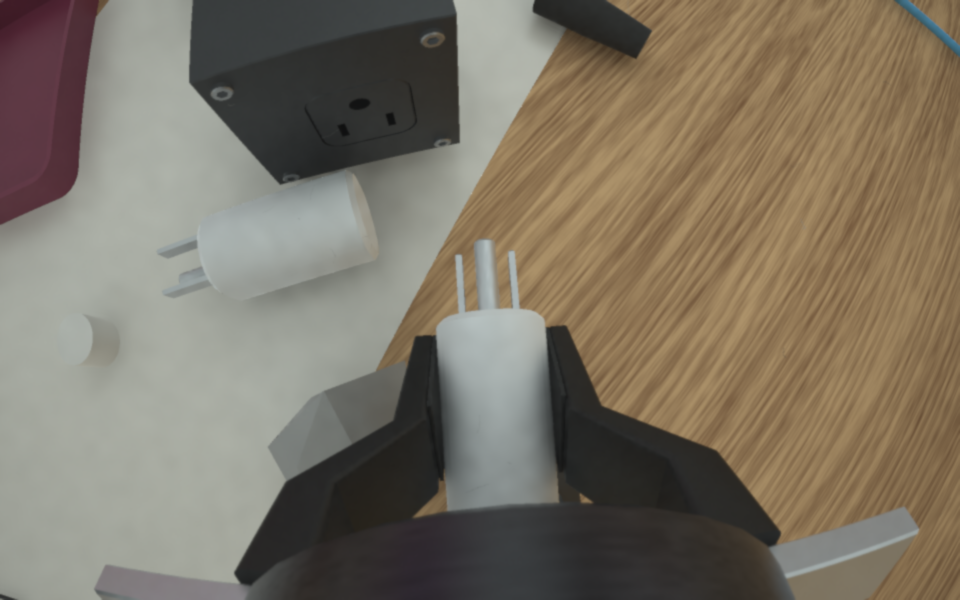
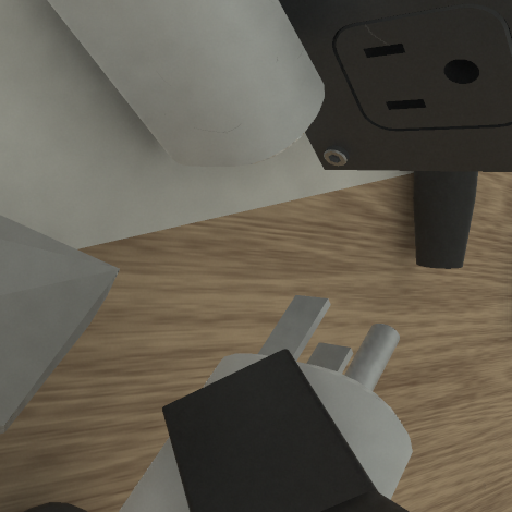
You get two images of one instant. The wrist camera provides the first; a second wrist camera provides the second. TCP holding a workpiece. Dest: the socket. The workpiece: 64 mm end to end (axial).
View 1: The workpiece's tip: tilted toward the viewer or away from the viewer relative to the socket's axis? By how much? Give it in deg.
Away, 4°

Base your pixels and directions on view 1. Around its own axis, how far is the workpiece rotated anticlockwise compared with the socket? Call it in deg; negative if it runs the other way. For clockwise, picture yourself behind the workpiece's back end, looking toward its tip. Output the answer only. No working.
2

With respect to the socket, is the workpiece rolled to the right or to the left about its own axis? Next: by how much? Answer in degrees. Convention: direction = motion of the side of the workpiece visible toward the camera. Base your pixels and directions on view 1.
Left, 2°

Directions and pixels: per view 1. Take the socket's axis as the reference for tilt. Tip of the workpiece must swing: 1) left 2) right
1

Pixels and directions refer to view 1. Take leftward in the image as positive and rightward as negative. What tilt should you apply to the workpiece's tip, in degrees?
9°

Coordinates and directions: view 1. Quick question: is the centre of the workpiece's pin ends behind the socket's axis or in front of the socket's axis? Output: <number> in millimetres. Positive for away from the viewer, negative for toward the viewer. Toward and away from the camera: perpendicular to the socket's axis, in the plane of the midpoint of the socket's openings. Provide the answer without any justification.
3.3

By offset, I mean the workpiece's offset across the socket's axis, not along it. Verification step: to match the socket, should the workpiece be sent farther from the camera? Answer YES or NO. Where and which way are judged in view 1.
NO
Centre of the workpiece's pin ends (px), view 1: [484, 249]
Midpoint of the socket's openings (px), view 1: [363, 115]
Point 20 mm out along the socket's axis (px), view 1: [375, 186]
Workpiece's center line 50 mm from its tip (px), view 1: [500, 465]
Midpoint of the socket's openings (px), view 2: [424, 75]
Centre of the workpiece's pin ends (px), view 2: [352, 326]
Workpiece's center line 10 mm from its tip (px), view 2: [328, 368]
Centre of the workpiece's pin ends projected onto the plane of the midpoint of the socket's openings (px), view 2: [438, 163]
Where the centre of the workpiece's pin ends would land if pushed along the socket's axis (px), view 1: [450, 103]

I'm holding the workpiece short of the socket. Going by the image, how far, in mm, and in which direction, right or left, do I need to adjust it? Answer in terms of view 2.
9.4 mm, left
